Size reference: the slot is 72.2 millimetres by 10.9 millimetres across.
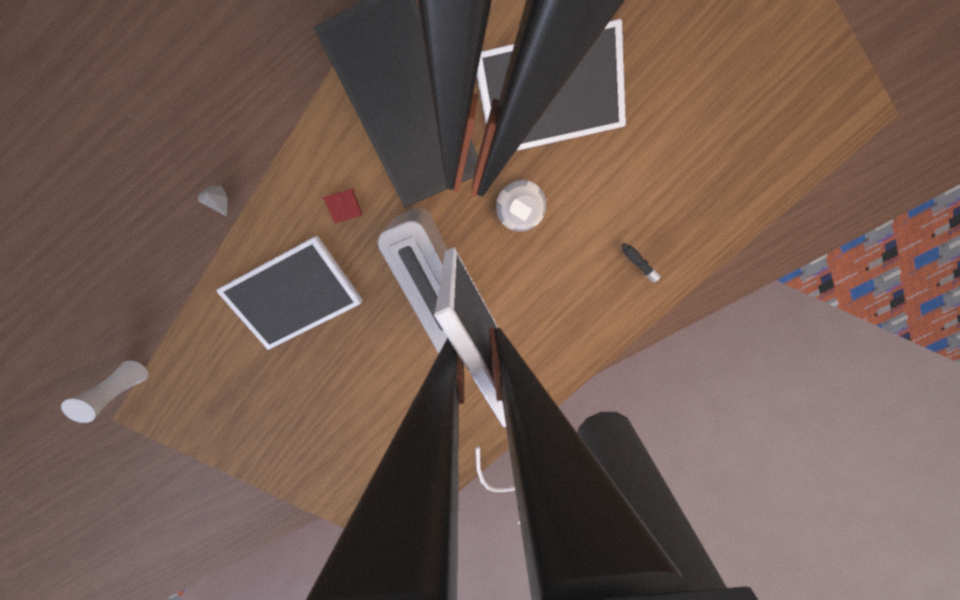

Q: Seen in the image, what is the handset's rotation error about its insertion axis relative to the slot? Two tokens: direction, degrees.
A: anticlockwise 4
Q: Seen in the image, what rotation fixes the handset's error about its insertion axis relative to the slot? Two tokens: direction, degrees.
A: clockwise 4
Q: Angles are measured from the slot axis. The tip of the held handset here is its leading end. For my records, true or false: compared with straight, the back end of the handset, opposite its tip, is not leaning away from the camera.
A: True
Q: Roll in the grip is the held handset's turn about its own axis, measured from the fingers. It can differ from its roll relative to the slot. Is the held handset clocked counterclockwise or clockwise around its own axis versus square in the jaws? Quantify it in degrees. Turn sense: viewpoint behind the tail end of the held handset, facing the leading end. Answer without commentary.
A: Counterclockwise, 24°
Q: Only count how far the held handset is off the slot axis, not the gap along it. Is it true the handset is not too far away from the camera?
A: Yes
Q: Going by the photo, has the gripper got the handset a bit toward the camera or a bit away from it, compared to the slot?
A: A bit toward the camera, 8.1 mm.
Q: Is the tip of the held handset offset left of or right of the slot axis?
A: Right
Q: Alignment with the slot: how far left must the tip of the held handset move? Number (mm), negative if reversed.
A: +33.5
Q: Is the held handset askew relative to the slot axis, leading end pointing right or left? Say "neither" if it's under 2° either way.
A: neither
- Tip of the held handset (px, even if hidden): (472, 290)
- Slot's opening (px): (426, 290)
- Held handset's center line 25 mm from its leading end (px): (473, 304)
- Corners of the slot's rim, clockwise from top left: (396, 250), (410, 244), (453, 326), (440, 331)
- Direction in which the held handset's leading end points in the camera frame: [-0.05, -0.38, 0.93]
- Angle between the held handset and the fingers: 2°
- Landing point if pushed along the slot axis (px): (471, 284)
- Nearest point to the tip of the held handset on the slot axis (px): (424, 296)
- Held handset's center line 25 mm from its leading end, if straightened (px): (473, 305)
